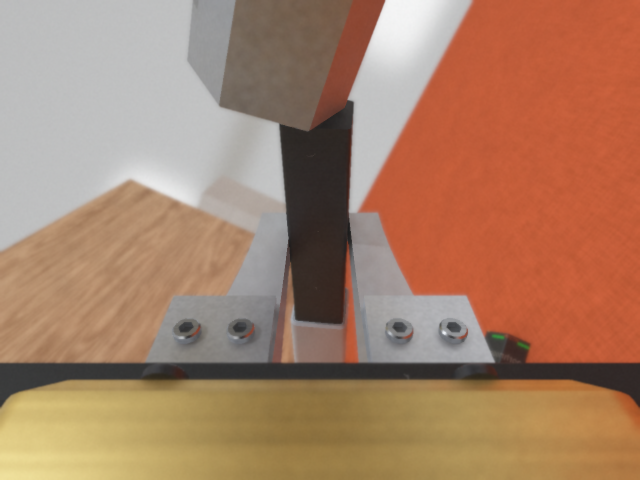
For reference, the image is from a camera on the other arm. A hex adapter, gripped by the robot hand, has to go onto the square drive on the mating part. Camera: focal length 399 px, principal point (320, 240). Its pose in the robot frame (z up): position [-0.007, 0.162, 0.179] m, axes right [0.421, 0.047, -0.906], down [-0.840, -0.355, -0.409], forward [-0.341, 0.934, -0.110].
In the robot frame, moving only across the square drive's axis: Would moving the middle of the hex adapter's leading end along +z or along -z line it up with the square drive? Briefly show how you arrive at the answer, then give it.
Move right ≈ 8.6 mm, along [0.45, 0.11, -0.89]
Move to the far side ≈ -1.3 mm, along [0.27, 0.93, 0.25]
z: 8.6 × -0.89 + -1.3 × 0.25 = -8.0 mm
Answer: -z

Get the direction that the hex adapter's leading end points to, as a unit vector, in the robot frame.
[-0.93, 0.36, -0.07]

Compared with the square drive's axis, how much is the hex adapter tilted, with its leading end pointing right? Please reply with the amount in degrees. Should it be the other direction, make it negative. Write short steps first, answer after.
Leading end at (269, 87)
10 mm back along its center line: (283, 28)
If it were straight, that would be at (263, 24)
The difference has a component of 19.7 px right
At about 6.23 px/mm, that's 19.7 / 6.23 = 3.2 mm
Its back end leans asin(3.2 / 10) = 19° that way, so its leading end points left
Answer: -19

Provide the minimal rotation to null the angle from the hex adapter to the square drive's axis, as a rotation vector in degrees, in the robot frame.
[-7, -18, -1]

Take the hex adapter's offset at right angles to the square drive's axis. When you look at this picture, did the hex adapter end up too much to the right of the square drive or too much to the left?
left

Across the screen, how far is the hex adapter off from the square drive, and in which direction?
8.6 mm to the left

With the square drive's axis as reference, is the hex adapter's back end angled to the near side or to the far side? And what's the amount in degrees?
Near side, 4°

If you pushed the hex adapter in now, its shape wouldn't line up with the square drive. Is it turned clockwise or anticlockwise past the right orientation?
It's turned anticlockwise past it.

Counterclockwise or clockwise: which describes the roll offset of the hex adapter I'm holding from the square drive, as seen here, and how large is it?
Counterclockwise, 9°.
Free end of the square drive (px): (318, 112)
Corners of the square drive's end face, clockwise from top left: (289, 98), (354, 100), (351, 129), (277, 126)
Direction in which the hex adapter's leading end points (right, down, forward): [-0.31, 0.69, 0.66]
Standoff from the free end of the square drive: 4.6 mm
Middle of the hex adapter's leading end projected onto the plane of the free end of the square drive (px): (271, 111)
